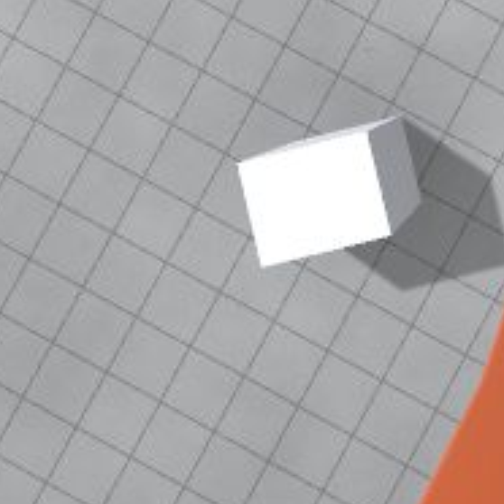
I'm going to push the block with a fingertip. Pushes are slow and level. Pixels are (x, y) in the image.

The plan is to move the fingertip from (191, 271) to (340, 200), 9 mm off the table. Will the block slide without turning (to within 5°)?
No
